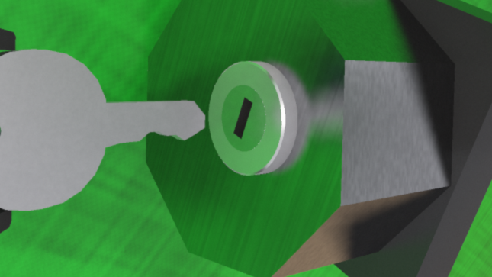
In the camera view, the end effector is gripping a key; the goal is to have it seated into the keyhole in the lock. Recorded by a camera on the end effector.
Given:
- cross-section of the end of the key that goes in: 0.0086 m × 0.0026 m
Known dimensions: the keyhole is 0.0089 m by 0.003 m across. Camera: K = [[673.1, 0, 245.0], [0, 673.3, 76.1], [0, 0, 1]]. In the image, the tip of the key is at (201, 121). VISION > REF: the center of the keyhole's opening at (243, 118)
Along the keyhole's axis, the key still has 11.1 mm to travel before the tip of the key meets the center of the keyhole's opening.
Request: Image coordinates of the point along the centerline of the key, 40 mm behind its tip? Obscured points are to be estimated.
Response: (13, 129)
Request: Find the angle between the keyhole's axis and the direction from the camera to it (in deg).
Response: 48.6 deg
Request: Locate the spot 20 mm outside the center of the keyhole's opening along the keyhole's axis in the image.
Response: (167, 121)
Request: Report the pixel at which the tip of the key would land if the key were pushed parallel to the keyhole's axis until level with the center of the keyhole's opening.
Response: (240, 119)
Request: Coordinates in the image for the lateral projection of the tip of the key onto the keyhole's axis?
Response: (203, 119)
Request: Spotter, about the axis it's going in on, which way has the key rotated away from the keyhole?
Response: Counterclockwise
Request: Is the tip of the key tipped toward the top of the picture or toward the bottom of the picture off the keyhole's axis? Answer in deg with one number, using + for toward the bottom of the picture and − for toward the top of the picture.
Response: 0.0
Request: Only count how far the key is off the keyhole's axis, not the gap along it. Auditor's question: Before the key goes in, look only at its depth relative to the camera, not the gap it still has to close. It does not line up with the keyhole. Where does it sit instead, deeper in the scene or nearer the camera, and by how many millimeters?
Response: Deeper in the scene, 0.8 mm
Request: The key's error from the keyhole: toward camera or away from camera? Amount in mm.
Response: Away from camera, 0.8 mm.
